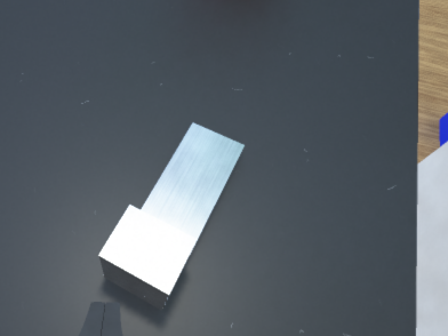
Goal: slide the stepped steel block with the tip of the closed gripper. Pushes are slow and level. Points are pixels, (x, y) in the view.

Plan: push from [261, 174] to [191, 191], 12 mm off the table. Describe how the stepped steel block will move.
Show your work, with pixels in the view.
In the view, it goes mostly left.
The center of mass is at [165, 228]. Projected to the push's height, it's at [164, 232].
The push's line passes above the center of mass.
Pushing left, above the center of mass, turns it counterclockwise.
Answer: It slides, and turns counterclockwise by about 20° (seen from above).
